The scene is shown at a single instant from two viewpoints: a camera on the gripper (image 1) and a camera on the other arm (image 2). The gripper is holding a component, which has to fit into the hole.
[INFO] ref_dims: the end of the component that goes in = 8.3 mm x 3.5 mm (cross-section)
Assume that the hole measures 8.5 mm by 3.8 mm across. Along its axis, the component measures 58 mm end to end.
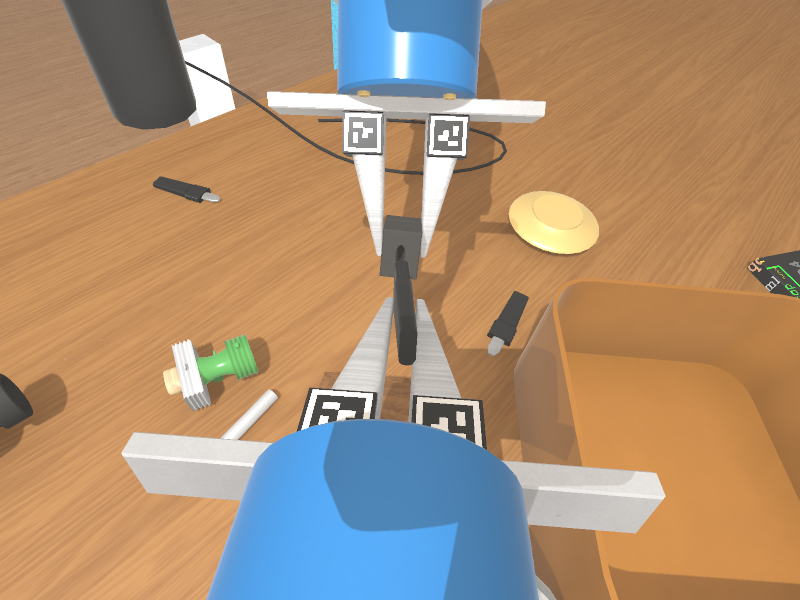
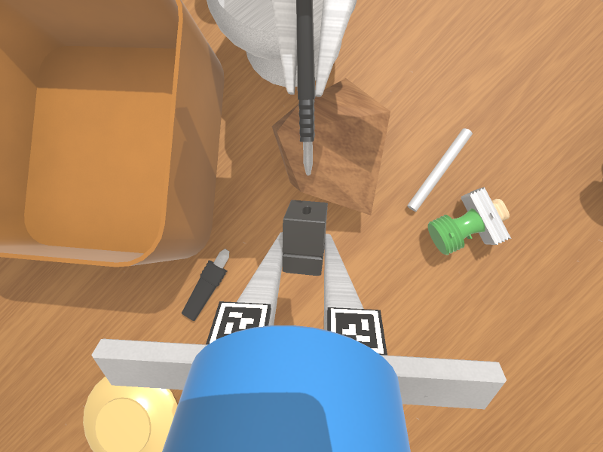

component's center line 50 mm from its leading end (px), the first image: [406, 332]
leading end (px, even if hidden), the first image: [399, 268]
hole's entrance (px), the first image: [400, 255]
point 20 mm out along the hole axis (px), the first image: [398, 272]
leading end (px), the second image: [308, 174]
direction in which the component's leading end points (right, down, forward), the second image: [0.03, 0.91, 0.42]
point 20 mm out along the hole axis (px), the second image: [309, 161]

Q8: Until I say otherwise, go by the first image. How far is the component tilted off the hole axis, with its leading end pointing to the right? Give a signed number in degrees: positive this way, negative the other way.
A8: -4

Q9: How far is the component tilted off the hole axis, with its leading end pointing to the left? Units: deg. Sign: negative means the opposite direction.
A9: 4

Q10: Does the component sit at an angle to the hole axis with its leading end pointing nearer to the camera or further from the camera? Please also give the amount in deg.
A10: 0°
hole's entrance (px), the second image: [306, 209]
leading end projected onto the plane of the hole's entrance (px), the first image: [400, 255]
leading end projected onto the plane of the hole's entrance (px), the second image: [306, 209]
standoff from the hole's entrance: 15.0 mm
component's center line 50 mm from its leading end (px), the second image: [305, 23]

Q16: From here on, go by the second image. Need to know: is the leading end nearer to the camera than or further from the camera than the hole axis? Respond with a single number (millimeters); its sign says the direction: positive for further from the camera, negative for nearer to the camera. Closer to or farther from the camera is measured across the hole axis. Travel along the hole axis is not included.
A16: 0.0

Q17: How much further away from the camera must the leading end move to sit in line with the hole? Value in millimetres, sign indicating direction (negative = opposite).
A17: 0.0
